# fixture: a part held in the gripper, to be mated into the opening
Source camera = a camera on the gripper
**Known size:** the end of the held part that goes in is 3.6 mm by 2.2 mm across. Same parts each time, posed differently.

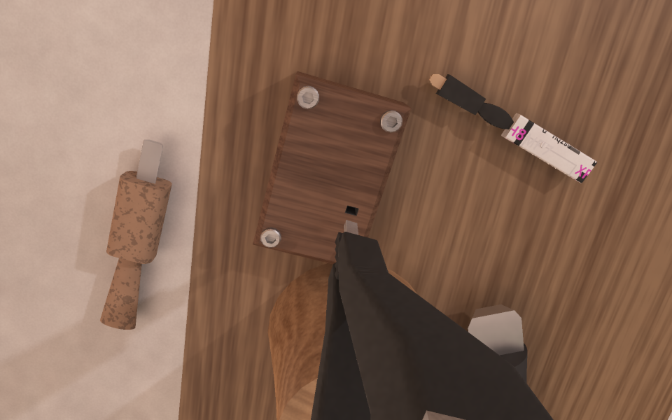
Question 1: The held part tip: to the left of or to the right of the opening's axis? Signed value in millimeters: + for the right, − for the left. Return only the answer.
-1.3
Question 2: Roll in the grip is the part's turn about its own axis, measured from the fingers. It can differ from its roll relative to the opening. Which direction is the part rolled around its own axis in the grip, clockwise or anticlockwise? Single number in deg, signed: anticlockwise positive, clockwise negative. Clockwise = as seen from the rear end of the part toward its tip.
-2
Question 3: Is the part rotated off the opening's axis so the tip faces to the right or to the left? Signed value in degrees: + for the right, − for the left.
2
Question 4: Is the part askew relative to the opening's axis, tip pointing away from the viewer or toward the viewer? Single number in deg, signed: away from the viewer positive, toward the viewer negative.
1
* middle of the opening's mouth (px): (351, 210)
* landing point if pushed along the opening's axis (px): (348, 210)

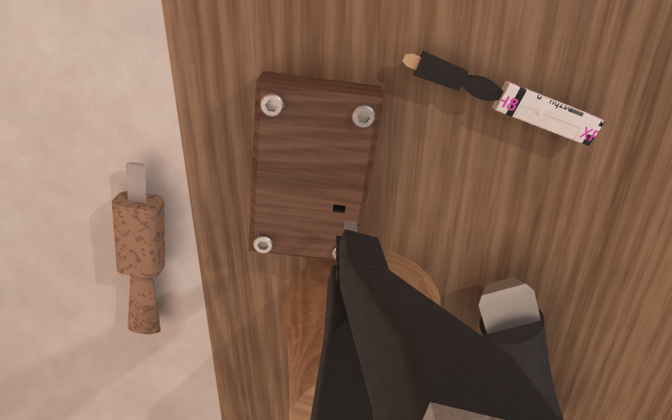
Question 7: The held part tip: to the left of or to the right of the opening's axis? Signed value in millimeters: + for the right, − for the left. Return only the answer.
3.7
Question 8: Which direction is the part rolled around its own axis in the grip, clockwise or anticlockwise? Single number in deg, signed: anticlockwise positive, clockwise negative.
14
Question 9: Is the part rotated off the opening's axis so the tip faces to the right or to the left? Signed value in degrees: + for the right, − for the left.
-1
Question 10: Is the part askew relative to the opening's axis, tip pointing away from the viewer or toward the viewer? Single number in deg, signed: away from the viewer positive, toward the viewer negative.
9
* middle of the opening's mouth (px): (339, 208)
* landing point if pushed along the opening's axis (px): (350, 210)

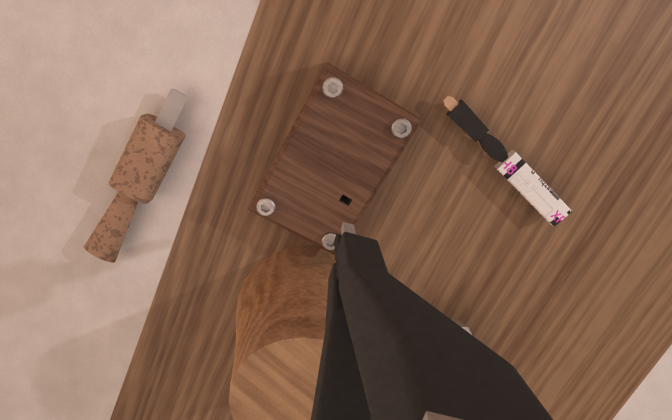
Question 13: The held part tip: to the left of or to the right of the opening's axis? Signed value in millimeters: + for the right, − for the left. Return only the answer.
0.0
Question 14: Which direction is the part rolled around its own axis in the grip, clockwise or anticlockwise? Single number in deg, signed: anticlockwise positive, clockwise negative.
0
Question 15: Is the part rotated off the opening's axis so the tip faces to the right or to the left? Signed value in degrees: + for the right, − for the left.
-2
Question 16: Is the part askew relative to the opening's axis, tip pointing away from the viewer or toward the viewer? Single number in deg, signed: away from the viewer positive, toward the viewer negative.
1
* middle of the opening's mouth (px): (345, 200)
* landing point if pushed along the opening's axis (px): (345, 200)

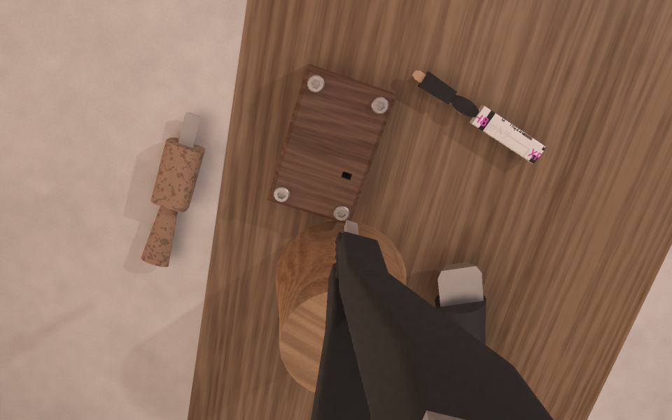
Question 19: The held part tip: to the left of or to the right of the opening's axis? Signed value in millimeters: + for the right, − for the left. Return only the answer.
0.0
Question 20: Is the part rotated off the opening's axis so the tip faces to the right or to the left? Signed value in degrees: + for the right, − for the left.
0
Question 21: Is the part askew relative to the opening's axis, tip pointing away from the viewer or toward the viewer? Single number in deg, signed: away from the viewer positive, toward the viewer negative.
0
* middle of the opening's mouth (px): (346, 175)
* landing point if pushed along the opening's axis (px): (346, 175)

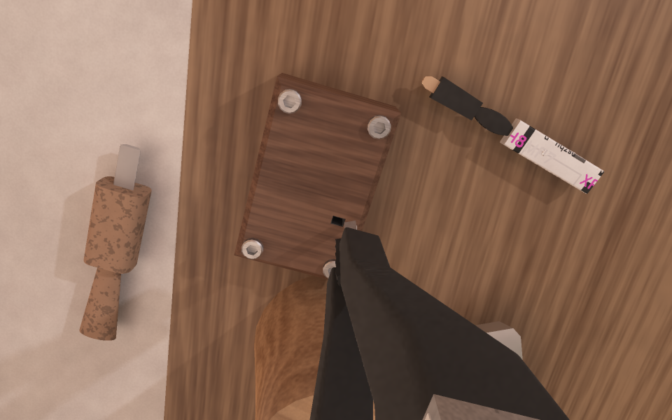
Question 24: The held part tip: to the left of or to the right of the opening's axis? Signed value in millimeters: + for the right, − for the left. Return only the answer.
3.9
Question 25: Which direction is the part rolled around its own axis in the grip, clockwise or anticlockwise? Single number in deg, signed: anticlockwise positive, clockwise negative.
27
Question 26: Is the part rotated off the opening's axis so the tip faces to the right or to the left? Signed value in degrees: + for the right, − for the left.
0
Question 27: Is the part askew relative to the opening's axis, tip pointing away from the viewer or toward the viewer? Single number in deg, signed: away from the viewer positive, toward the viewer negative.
1
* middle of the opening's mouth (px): (338, 221)
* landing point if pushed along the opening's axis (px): (350, 221)

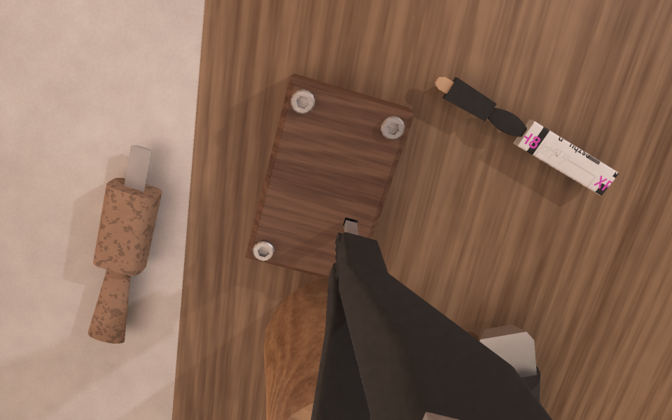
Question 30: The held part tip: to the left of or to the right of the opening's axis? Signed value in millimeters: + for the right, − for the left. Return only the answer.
0.0
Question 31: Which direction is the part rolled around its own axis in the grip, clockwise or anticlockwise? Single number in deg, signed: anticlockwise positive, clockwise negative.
0
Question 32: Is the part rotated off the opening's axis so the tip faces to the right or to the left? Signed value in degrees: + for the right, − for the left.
0
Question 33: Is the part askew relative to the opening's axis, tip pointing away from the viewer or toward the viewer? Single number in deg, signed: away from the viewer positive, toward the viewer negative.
0
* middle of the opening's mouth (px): (350, 222)
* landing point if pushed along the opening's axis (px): (350, 222)

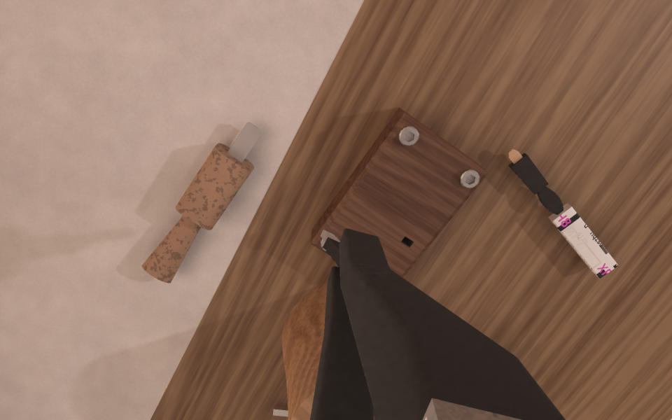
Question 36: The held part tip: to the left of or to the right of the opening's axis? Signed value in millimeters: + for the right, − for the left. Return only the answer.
-26.7
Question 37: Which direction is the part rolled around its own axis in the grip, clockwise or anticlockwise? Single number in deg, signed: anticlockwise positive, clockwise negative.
-14
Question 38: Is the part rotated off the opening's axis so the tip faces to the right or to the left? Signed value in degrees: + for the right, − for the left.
-17
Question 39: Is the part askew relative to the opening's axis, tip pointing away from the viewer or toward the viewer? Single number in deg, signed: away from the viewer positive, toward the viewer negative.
2
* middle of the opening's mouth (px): (407, 241)
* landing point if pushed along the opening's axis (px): (327, 206)

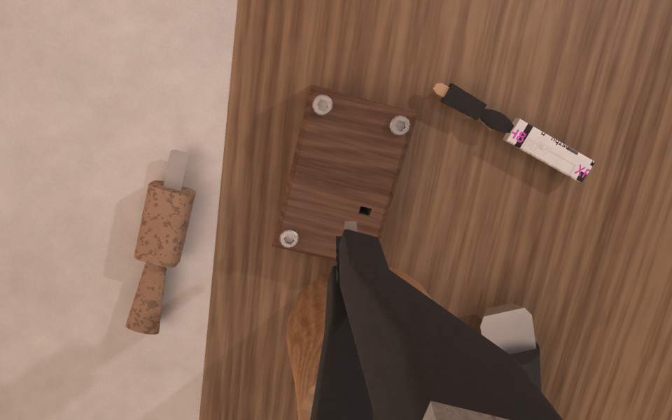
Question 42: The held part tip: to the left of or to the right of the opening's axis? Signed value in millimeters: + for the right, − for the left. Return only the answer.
-5.9
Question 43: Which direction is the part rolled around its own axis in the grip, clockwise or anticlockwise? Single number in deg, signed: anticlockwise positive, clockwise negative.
15
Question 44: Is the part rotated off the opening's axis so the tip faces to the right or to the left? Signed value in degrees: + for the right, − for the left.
3
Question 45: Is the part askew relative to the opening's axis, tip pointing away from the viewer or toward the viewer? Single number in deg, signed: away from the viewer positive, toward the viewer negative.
-4
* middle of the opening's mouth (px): (365, 211)
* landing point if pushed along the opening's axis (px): (346, 206)
